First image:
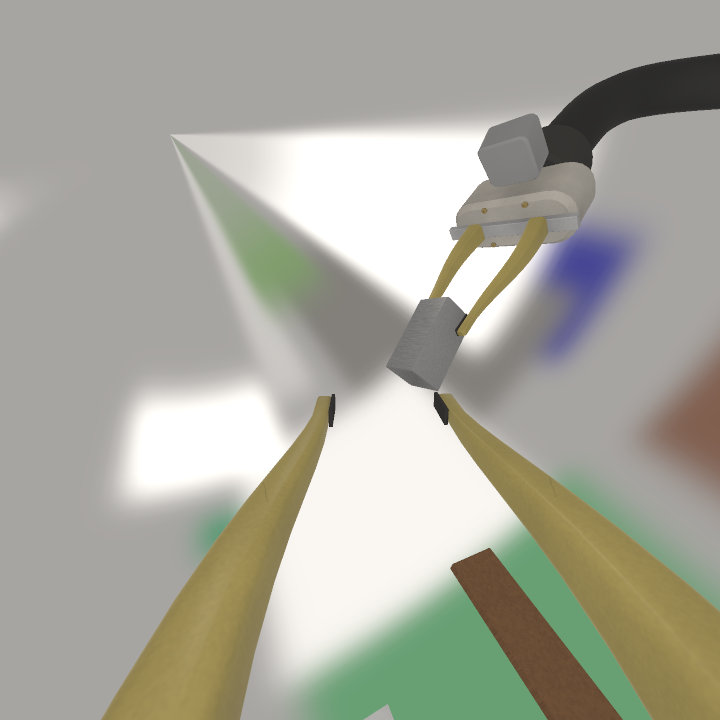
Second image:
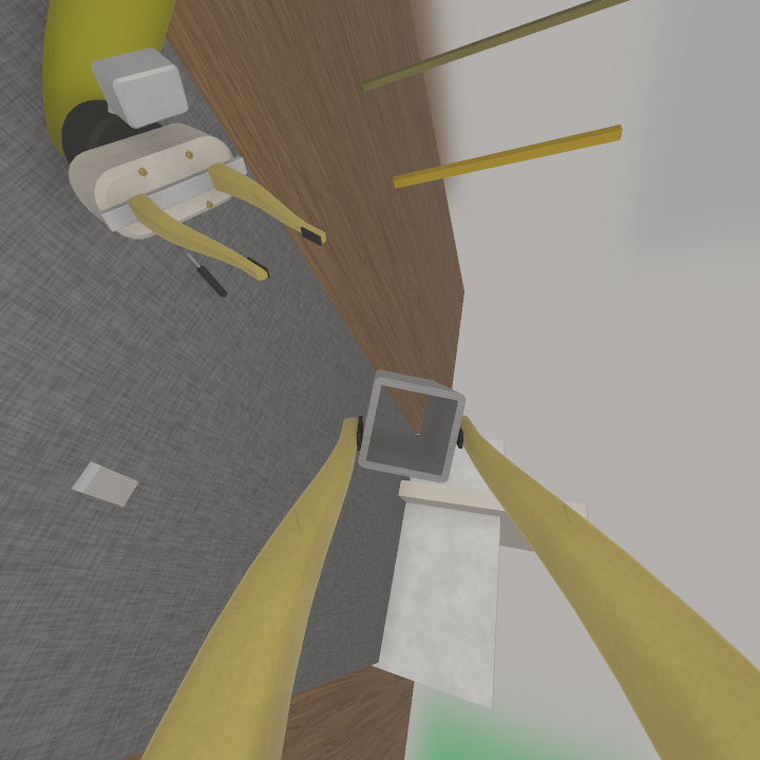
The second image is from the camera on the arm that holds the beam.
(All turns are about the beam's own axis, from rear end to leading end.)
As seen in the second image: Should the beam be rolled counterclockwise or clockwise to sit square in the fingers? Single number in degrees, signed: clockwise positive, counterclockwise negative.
-13
